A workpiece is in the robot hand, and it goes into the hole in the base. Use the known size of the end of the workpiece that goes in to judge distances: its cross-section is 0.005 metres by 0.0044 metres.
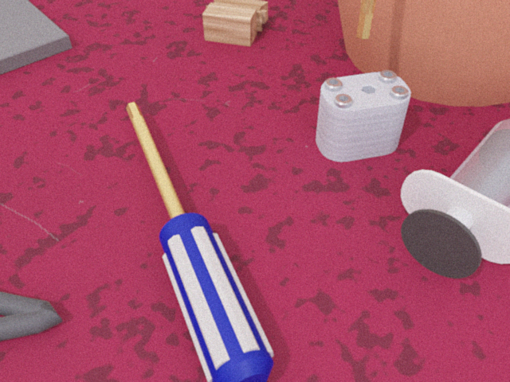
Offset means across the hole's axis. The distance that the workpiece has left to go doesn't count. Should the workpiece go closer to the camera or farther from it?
Closer

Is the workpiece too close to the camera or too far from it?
Too far

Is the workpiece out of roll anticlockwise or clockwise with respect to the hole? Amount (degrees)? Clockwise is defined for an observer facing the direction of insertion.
Unclear from this view: somewhere between 6 deg clockwise and 25 deg anticlockwise. A closer look or another angle would help.

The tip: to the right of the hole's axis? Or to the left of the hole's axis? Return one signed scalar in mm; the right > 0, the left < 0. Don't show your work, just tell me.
-6

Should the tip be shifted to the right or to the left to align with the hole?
right

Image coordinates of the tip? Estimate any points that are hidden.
(362, 36)

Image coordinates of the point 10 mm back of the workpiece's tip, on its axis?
(366, 10)

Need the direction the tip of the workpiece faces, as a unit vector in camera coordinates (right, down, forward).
[0.00, 0.70, 0.72]

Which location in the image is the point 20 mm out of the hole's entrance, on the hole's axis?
(377, 41)

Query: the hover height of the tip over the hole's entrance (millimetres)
17

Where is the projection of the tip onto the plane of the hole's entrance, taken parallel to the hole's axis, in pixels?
(356, 77)
